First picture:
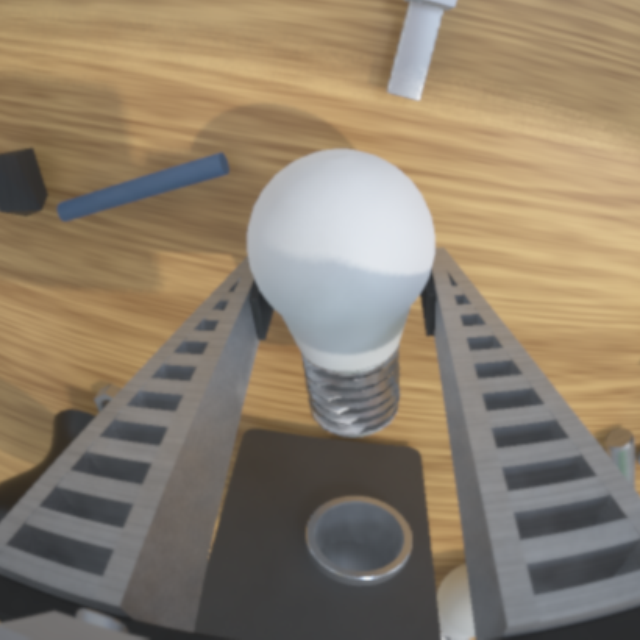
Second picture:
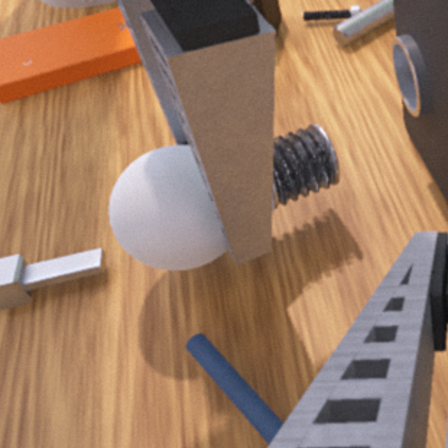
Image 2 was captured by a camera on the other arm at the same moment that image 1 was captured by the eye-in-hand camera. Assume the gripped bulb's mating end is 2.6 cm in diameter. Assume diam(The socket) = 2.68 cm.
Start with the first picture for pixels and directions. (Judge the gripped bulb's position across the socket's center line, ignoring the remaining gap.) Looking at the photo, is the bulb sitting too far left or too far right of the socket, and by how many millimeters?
Too far left, 9.1 mm
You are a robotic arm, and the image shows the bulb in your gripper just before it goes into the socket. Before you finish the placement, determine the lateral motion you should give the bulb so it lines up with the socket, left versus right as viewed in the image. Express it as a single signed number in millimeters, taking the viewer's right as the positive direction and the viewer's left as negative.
+9.1 mm
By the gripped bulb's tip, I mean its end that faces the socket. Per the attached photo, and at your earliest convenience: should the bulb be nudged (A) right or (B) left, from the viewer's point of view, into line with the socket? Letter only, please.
A
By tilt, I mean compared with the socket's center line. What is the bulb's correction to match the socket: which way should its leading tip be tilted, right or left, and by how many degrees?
Left, 10 degrees
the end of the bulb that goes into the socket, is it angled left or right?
right
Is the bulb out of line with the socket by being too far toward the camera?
No
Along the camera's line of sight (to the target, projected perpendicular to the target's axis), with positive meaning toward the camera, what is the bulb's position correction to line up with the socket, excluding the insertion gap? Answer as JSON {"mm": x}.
{"mm": 20.6}
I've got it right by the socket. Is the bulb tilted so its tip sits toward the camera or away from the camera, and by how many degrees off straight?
Tip away from the camera, 6°
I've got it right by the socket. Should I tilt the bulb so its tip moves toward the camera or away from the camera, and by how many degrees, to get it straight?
Tip toward the camera, 6°
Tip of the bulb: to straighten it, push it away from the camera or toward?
Toward
